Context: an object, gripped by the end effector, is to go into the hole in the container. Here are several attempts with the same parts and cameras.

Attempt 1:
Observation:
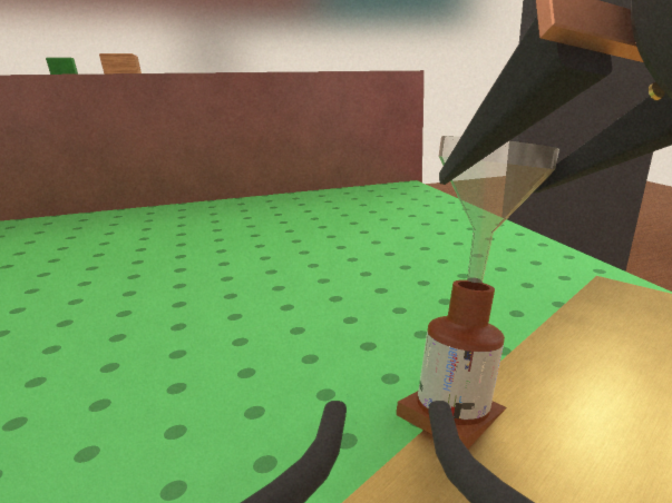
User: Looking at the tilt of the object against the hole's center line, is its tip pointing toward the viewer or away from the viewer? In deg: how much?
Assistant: 0°
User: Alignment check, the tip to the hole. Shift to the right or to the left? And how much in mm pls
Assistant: 0.0 mm
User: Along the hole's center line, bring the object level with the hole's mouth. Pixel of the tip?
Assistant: (473, 285)

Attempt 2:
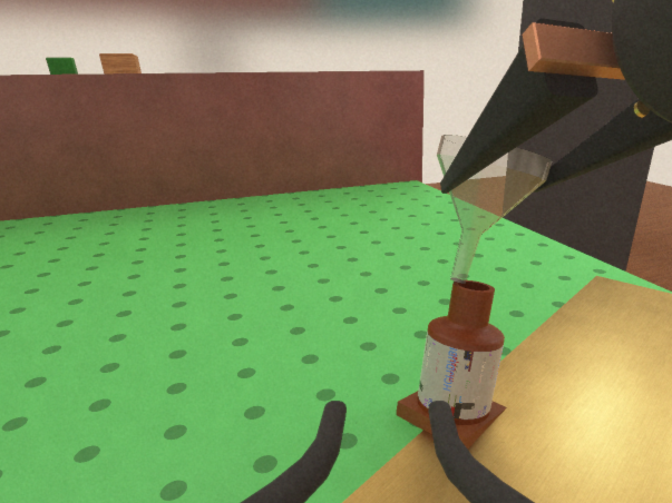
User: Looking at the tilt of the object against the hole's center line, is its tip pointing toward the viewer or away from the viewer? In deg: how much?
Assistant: 4° toward
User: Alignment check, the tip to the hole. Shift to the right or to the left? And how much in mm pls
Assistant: 9.6 mm right
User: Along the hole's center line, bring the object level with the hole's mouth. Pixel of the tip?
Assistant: (457, 281)
